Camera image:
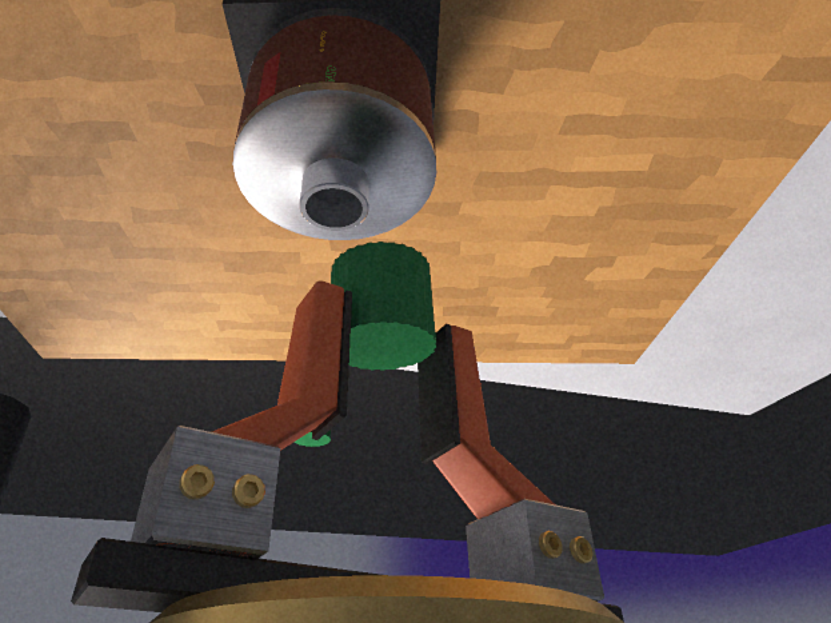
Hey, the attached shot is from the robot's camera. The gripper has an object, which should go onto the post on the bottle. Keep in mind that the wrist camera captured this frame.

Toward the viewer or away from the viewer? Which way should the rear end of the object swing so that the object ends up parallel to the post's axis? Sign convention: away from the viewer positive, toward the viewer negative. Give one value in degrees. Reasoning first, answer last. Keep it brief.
If it were straight, the object would be seen about 53° from end-on
It's seen about 56° from end-on
Its rear end leans 56 - 53 = 3° away from the viewer, so its leading end points toward the viewer
So: -3
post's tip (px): x=334, y=208
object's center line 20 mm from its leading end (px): x=382, y=341
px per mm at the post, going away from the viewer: 2.5
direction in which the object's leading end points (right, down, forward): [-0.03, -0.84, 0.54]
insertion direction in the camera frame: [-0.01, -0.81, 0.58]
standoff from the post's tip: 20.1 mm
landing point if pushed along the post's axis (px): x=380, y=212
